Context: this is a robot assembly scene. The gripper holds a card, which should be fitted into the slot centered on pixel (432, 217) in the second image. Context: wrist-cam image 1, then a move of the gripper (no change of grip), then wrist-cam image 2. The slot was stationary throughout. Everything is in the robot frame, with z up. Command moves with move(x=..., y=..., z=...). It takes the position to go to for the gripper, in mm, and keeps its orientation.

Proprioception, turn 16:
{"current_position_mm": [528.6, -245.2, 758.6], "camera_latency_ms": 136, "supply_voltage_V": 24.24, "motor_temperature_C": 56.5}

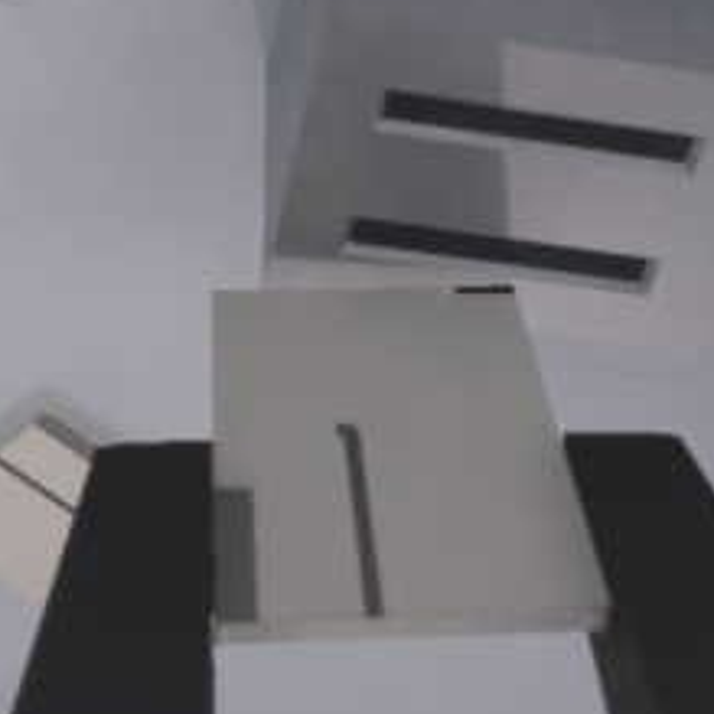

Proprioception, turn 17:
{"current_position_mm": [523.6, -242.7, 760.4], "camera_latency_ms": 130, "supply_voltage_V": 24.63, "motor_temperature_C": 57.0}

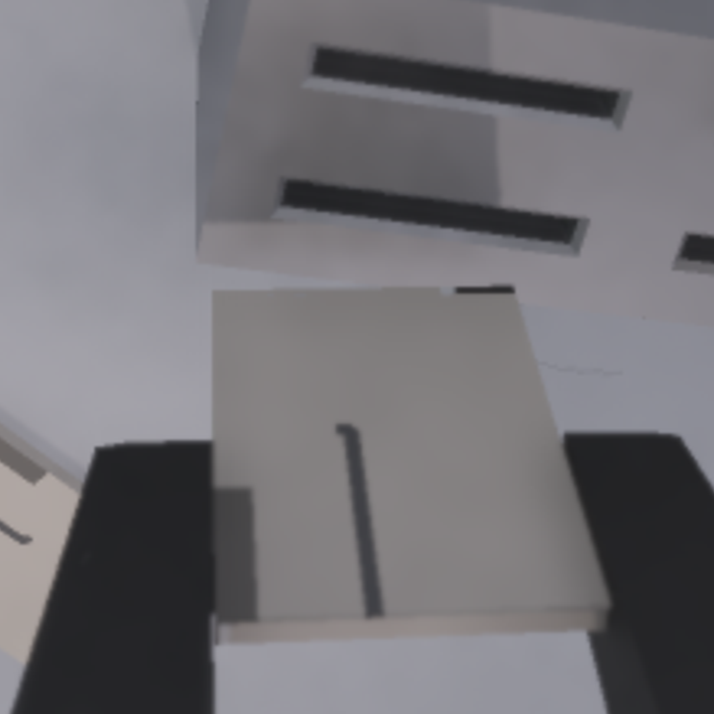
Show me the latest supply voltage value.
24.63 V

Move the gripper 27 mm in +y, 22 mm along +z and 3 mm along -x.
move(x=520.6, y=-215.7, z=782.4)

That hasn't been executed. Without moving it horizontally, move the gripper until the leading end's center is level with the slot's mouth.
move(x=523.6, y=-242.7, z=756.8)
